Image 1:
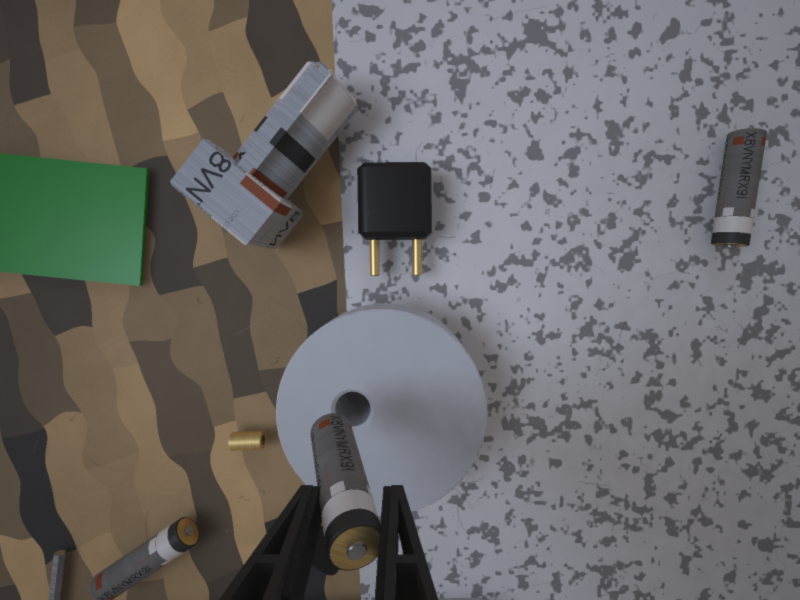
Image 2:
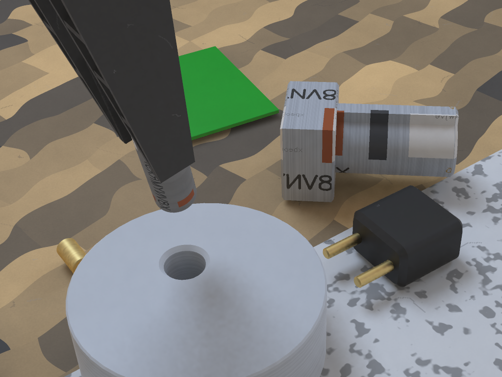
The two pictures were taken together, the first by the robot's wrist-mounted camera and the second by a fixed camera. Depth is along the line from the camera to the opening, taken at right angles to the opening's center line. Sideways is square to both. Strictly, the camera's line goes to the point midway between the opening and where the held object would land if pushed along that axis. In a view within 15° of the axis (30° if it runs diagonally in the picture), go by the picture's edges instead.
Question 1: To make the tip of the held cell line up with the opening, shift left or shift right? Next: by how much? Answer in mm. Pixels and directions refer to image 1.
right, 4.3 mm
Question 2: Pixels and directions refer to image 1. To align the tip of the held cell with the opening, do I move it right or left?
right
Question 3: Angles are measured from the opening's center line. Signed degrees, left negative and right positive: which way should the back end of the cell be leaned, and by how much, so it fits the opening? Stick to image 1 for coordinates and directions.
-21°
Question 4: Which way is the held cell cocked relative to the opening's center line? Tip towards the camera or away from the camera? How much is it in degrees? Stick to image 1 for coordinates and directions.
towards, 6°
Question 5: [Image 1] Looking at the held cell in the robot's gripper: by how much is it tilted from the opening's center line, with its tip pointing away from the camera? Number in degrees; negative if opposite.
-6
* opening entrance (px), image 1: (352, 410)
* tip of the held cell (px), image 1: (331, 430)
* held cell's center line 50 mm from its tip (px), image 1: (356, 548)
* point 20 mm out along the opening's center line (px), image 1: (345, 428)
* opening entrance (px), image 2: (184, 261)
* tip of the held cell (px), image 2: (175, 194)
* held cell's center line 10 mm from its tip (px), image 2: (170, 178)
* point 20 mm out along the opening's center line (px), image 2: (178, 217)
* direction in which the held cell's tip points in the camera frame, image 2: [0.07, 0.51, 0.86]
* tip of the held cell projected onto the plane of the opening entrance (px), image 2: (183, 253)
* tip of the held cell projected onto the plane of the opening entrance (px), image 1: (342, 406)
